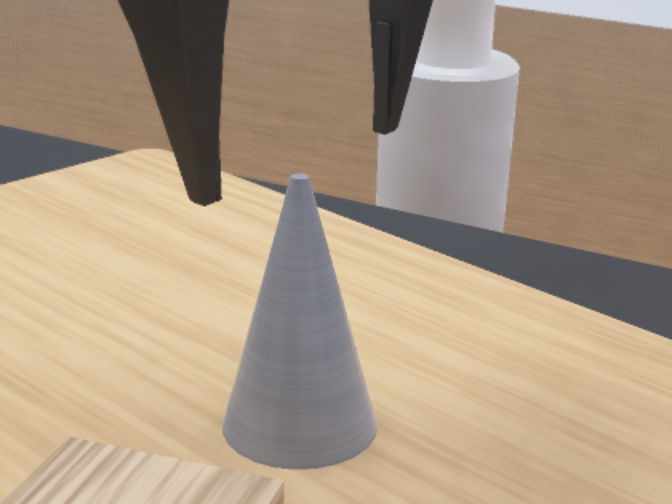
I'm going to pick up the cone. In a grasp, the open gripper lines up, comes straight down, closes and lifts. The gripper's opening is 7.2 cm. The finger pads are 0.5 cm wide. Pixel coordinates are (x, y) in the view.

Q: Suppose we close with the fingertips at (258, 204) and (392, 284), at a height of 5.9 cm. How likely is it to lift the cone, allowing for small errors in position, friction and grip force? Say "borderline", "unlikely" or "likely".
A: unlikely
